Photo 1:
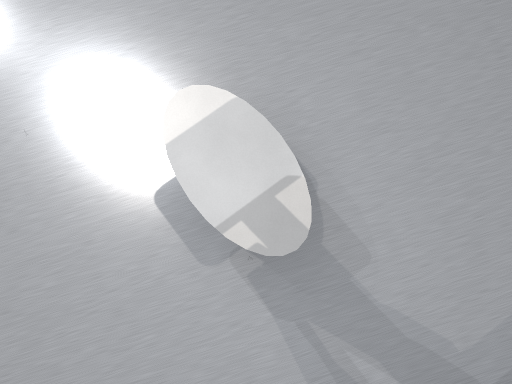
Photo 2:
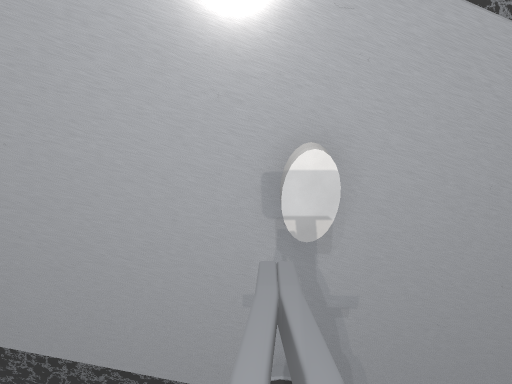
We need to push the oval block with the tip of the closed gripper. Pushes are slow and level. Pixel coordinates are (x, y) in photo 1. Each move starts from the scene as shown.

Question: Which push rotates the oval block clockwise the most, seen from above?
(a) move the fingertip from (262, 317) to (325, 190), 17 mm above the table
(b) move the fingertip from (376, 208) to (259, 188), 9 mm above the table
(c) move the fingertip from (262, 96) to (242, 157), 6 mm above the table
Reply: (b)

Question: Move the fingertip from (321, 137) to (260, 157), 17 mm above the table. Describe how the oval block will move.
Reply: It slides along with almost no turn.

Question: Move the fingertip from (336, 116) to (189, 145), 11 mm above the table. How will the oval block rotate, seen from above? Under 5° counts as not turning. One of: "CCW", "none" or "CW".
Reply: CCW

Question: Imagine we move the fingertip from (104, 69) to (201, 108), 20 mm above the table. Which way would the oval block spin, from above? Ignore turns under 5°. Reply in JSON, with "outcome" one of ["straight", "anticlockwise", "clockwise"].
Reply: {"outcome": "clockwise"}

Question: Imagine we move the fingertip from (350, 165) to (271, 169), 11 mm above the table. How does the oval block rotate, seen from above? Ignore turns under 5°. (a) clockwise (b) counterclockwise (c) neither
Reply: c
